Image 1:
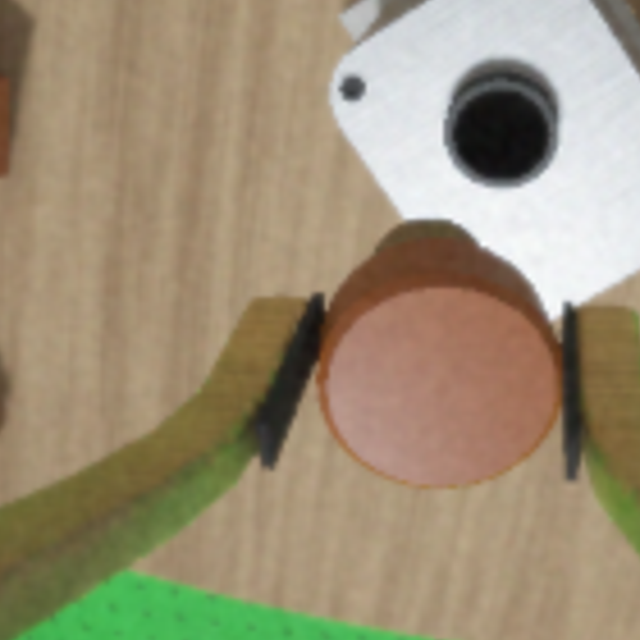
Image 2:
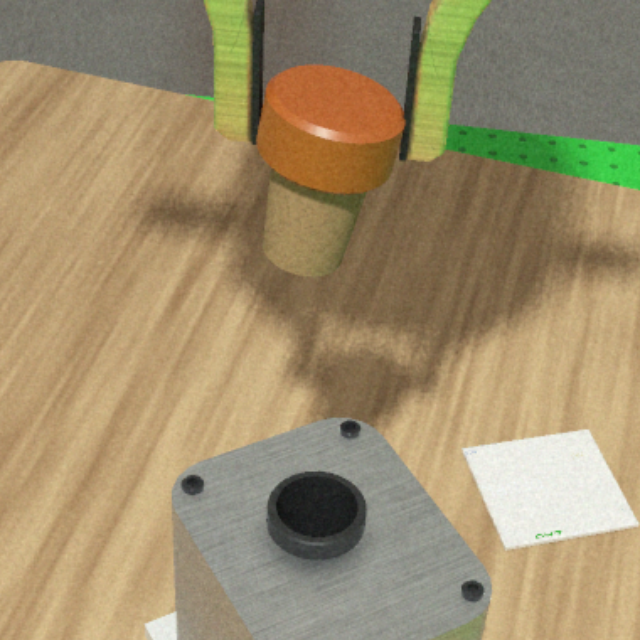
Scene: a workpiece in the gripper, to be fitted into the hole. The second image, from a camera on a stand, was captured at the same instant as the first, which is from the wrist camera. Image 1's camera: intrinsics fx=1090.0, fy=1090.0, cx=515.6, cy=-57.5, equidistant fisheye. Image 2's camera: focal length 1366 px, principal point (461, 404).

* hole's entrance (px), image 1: (501, 135)
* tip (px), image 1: (429, 272)
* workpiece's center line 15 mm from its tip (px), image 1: (435, 327)
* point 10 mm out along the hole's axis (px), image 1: (498, 154)
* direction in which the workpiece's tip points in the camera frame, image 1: [-0.11, -0.07, 0.99]
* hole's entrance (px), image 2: (317, 506)
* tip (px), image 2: (302, 252)
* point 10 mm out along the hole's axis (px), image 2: (319, 470)
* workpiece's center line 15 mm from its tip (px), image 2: (320, 174)
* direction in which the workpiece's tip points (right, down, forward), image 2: [-0.26, 0.73, 0.63]
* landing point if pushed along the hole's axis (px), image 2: (289, 494)
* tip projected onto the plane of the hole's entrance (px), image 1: (467, 121)
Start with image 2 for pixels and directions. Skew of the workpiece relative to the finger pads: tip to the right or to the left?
left
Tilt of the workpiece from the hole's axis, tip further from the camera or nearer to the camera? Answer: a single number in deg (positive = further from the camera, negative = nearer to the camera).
-2.9
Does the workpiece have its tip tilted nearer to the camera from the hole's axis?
yes
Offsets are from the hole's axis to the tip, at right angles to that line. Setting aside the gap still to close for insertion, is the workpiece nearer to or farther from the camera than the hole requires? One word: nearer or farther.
farther
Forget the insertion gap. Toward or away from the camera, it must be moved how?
Toward the camera
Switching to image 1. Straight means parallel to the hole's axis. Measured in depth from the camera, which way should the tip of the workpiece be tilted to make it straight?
Toward the camera
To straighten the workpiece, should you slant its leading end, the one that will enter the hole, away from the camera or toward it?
toward
